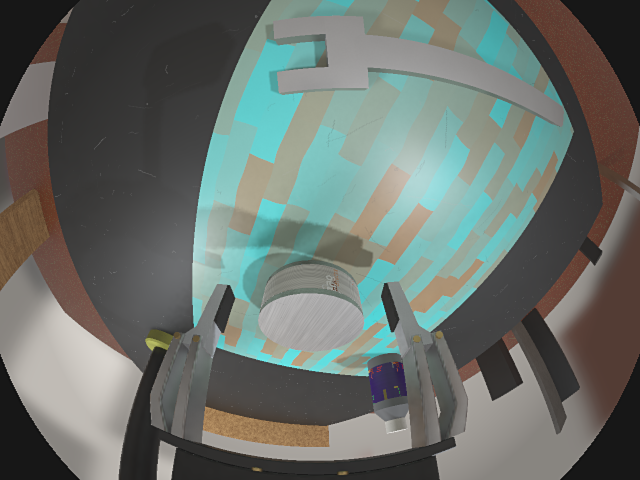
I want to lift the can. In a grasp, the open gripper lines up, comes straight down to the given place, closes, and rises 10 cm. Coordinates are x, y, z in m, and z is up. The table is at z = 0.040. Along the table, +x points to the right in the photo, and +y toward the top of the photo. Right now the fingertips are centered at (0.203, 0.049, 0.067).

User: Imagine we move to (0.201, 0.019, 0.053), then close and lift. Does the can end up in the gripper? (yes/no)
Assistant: yes
